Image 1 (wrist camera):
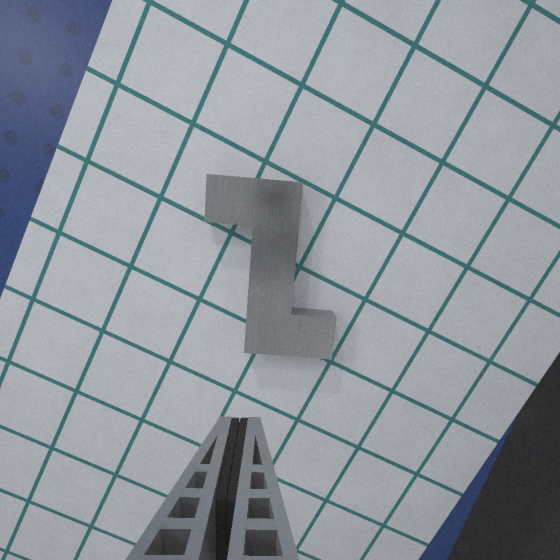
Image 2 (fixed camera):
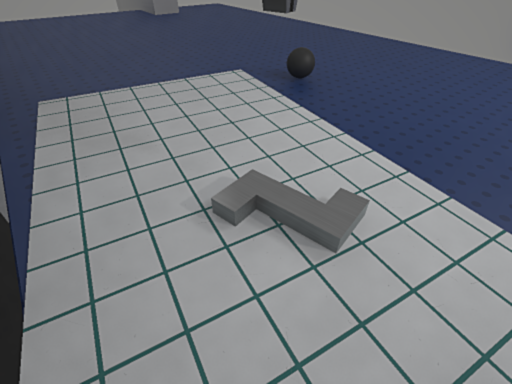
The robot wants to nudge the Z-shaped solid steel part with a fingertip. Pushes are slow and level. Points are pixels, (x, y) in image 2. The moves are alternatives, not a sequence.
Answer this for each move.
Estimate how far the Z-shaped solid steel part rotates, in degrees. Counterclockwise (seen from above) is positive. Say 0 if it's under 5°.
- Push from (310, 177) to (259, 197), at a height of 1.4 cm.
22
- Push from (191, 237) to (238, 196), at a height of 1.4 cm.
-16
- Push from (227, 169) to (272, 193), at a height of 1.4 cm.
0
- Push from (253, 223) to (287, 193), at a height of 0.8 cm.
-19
